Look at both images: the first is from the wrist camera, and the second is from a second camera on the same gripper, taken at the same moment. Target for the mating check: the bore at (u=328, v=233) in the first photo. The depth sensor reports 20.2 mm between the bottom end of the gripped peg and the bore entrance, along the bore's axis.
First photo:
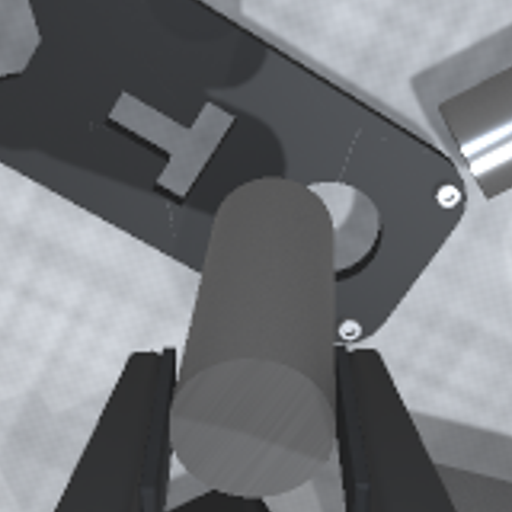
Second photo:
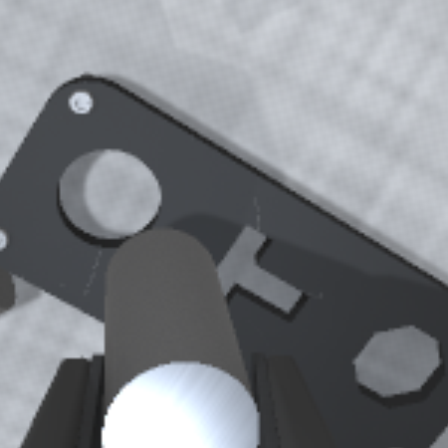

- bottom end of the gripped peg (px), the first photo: (273, 233)
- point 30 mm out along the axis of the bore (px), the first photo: (340, 304)
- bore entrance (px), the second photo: (108, 199)
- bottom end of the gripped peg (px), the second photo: (161, 281)
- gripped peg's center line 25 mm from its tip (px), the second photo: (169, 338)
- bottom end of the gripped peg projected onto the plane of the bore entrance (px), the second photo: (163, 239)
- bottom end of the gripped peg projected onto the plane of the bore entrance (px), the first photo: (271, 191)
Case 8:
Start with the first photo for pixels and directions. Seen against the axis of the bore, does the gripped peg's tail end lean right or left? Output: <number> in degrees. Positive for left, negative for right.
4
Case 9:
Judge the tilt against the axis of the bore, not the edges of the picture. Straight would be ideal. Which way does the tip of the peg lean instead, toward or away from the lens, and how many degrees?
Toward the lens, 3°
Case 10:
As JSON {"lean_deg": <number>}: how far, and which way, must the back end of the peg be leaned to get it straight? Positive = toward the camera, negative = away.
{"lean_deg": 3}
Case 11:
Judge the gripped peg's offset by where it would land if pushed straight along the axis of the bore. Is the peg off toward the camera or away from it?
toward
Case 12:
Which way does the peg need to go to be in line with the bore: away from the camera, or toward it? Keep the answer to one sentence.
It needs to go away from the camera.
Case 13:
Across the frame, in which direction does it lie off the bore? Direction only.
left
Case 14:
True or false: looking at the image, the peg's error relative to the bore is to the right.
False
